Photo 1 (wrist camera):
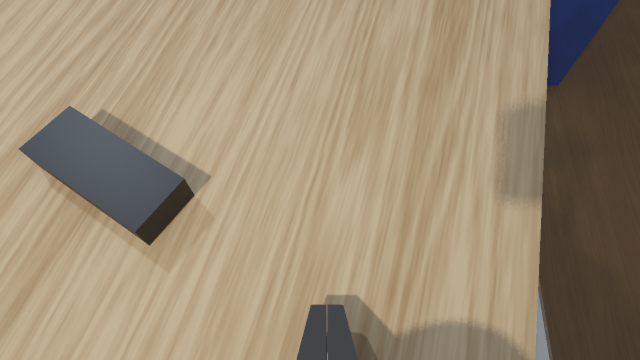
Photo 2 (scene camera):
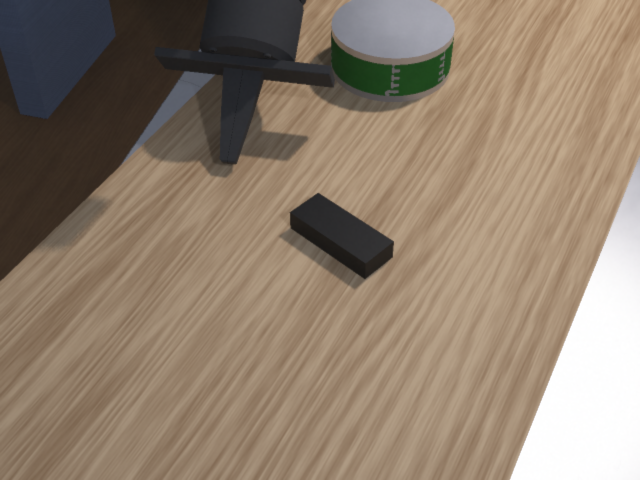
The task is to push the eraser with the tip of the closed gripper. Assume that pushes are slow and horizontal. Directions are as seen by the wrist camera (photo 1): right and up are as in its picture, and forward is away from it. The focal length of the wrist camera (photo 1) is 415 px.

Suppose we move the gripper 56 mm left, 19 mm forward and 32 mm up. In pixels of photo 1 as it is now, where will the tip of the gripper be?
(164, 201)

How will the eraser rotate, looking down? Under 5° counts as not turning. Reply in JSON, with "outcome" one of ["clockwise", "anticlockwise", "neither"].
{"outcome": "neither"}
